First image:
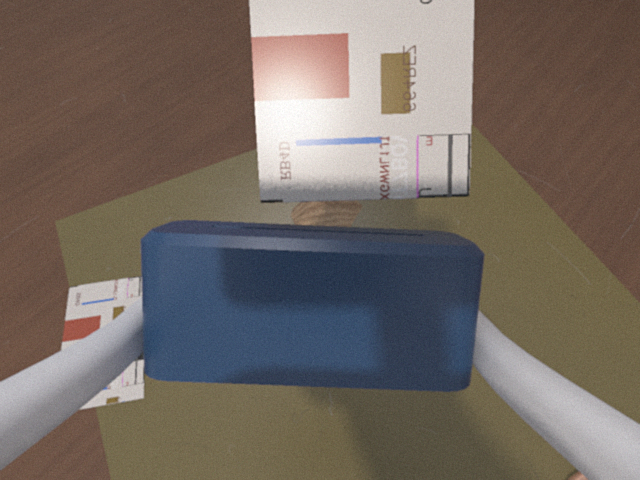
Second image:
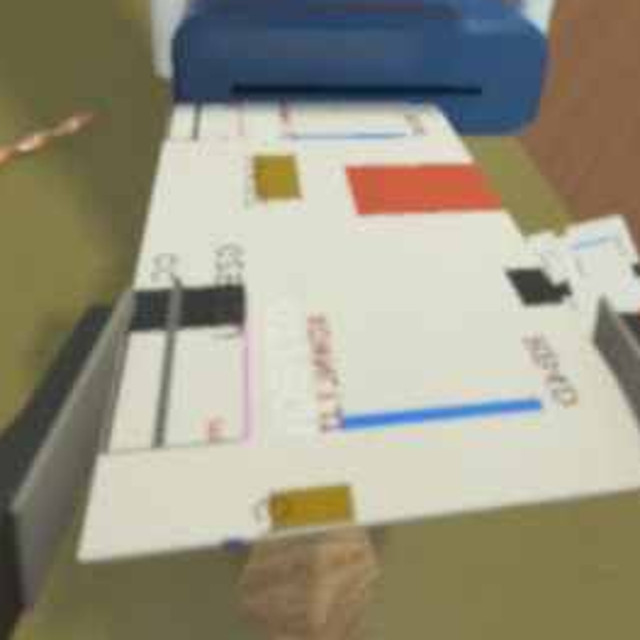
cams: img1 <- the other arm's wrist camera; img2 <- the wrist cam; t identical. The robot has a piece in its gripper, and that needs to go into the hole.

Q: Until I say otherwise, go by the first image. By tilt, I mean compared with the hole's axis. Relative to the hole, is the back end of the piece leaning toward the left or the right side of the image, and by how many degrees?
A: Toward the left side, 4 degrees

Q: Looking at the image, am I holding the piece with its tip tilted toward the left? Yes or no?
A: No

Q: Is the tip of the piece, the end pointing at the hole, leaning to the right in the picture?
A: Yes

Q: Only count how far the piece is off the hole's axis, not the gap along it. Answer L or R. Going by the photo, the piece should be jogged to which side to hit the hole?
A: L

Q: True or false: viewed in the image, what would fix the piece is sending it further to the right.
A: False

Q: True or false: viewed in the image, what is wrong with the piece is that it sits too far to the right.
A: True
